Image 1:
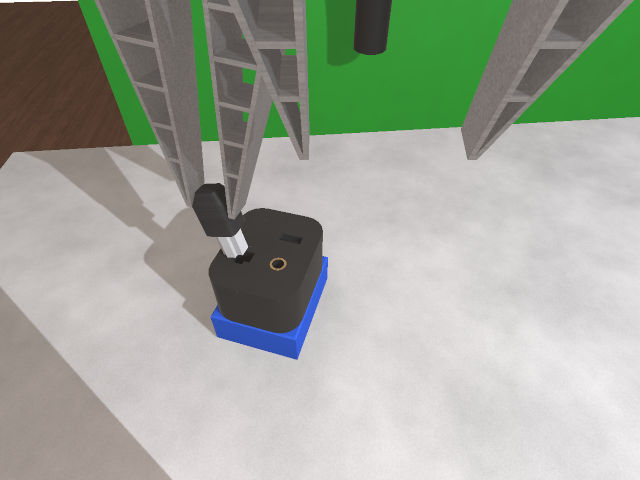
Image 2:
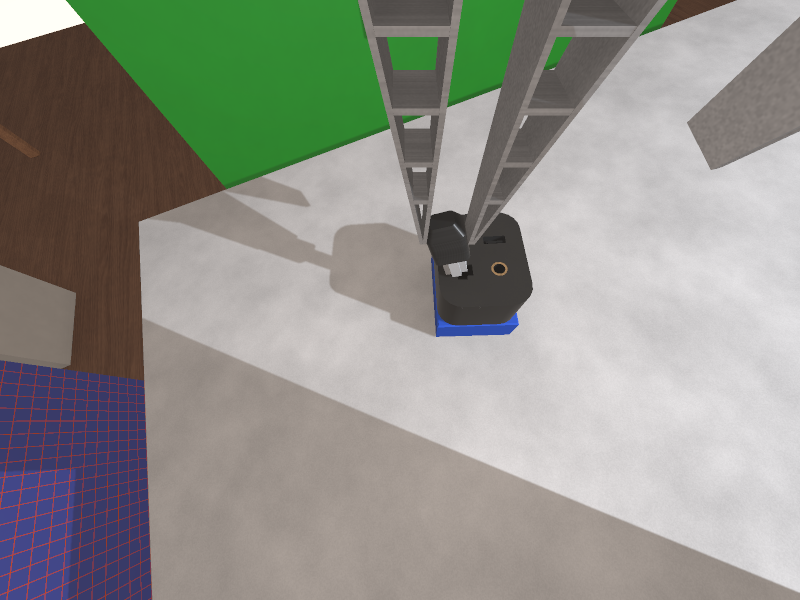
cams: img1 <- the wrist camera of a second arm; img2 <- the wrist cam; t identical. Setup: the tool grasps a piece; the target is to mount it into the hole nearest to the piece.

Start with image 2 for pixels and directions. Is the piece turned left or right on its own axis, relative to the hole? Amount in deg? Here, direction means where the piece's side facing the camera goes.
0°
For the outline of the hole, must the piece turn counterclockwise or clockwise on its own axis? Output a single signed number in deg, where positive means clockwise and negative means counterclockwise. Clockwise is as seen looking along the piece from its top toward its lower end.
0
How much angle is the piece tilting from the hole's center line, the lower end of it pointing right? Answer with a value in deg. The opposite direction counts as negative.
15
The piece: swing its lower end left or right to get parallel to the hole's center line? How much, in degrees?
15° left
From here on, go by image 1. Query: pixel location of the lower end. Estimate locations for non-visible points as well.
(236,251)
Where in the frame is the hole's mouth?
(241,255)
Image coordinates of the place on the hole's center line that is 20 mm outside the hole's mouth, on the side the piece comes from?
(236,228)
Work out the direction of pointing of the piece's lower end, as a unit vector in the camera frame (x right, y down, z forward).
[0.22, 0.78, 0.59]
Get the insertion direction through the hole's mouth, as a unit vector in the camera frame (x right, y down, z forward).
[0.00, 0.70, 0.71]
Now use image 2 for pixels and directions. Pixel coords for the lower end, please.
(456,268)
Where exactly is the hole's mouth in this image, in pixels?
(461,270)
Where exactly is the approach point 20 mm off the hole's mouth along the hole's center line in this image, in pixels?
(466,250)
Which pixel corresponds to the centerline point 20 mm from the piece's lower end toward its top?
(449,246)
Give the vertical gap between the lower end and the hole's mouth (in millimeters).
2
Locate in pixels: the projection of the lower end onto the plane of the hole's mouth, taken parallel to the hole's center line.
(455,269)
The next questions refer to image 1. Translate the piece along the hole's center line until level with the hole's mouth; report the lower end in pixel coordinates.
(236,253)
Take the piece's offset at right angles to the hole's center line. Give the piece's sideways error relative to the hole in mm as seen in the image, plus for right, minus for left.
-2 mm
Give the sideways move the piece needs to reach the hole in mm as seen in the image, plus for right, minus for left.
+2 mm
